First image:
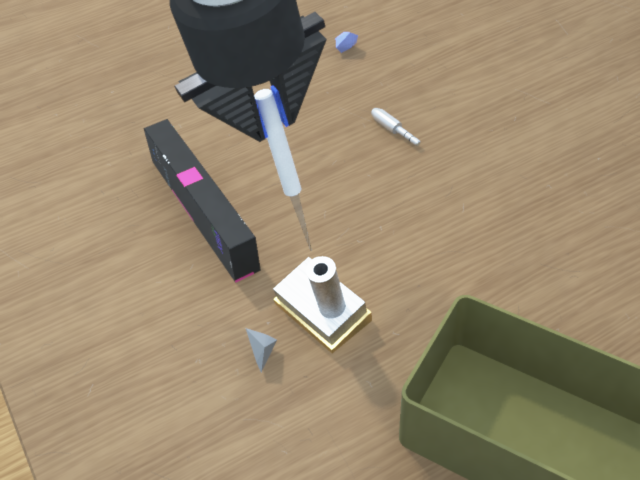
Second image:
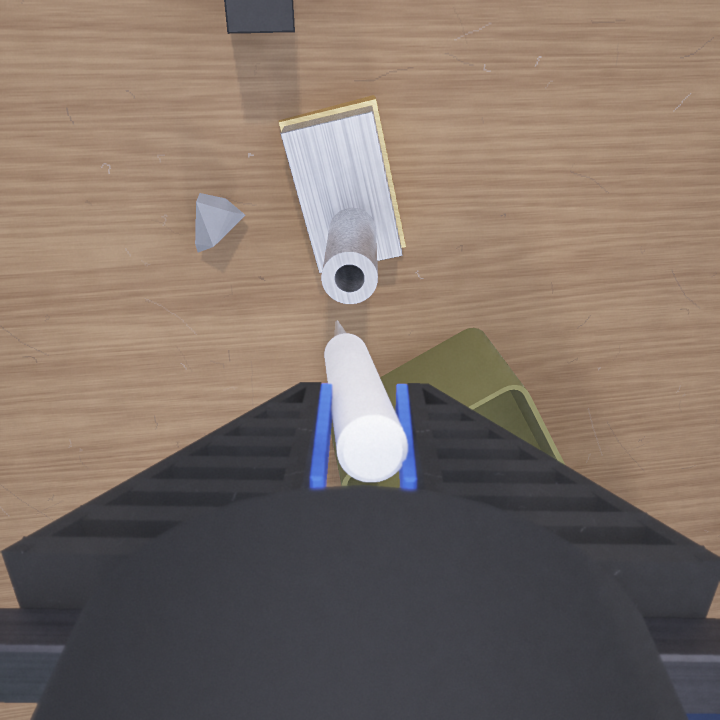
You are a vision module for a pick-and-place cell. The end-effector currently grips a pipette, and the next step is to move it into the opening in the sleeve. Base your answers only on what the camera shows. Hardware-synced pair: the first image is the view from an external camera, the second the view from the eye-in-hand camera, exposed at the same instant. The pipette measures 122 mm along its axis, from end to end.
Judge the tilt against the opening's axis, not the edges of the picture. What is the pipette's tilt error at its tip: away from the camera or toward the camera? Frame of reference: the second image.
The tip is off by 17° away from the camera.
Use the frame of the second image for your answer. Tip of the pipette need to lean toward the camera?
Yes
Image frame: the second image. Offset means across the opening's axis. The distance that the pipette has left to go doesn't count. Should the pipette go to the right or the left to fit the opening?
It should go to the right.
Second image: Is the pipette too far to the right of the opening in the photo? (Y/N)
N
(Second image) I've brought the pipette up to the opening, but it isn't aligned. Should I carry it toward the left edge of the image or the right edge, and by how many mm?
The right edge, 3 mm
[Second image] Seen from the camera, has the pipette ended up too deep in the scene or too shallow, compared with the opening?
Too deep
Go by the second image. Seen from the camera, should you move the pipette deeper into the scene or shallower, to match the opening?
Shallower
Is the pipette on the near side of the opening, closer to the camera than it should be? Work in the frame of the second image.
No
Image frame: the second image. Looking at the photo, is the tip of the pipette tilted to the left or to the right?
To the left.
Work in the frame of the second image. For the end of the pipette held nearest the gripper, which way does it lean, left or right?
right
